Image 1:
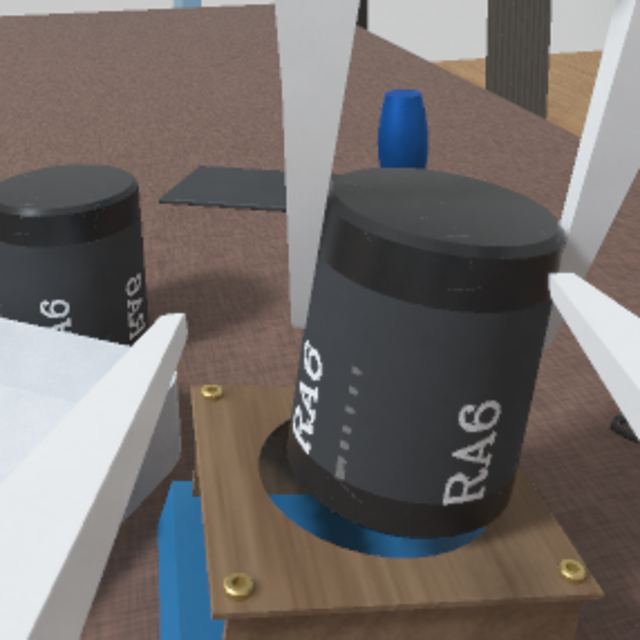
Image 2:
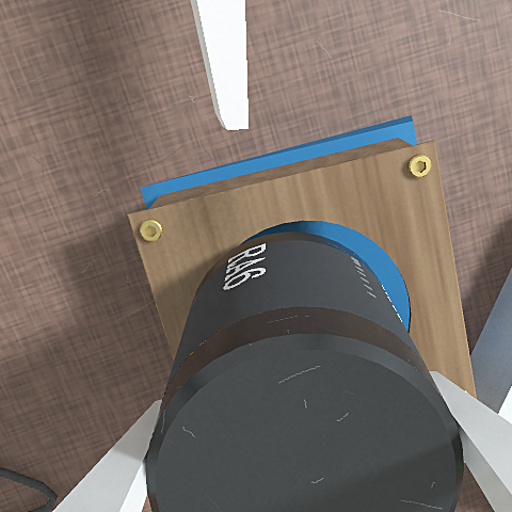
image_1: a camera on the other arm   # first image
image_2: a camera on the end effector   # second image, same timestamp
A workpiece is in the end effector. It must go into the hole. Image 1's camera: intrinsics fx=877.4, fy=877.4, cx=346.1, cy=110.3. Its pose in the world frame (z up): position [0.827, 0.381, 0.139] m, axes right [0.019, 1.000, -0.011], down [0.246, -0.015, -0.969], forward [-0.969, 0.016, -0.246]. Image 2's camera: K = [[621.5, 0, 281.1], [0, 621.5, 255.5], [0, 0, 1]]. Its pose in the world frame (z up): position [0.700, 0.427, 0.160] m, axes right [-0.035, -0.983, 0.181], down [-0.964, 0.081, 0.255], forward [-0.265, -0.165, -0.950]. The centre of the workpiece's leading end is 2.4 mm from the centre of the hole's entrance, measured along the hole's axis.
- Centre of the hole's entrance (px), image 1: [377, 472]
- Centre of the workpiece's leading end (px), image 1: [398, 465]
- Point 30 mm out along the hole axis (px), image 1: [395, 365]
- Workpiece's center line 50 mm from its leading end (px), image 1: [430, 284]
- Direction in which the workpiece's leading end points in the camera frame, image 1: [-0.14, 0.97, 0.21]
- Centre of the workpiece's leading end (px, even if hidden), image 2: [290, 327]
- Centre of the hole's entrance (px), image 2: [307, 321]
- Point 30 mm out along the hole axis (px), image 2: [315, 370]
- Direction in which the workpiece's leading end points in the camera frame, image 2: [-0.03, -0.29, 0.96]
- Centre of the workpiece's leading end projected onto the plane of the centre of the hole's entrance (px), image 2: [289, 323]
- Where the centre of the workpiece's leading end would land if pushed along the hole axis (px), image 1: [396, 473]
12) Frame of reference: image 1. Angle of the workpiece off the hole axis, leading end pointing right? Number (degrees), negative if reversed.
0
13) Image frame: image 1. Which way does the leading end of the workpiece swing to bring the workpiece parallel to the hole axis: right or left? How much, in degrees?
0°
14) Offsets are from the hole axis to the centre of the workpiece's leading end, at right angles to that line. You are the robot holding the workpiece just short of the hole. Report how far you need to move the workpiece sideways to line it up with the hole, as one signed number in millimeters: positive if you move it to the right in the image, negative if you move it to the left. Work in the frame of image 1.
-4.9 mm
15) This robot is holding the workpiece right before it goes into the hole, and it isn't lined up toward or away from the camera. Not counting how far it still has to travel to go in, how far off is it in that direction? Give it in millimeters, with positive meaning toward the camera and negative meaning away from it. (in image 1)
-1.2 mm
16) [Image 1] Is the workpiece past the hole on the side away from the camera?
Yes
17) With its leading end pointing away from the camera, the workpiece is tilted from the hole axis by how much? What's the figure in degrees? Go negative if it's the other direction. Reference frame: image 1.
0
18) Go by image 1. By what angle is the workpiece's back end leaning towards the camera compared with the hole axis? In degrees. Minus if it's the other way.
0
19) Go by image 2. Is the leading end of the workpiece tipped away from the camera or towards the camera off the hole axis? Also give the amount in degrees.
0°
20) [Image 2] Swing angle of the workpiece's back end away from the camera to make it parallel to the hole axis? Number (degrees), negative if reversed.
0
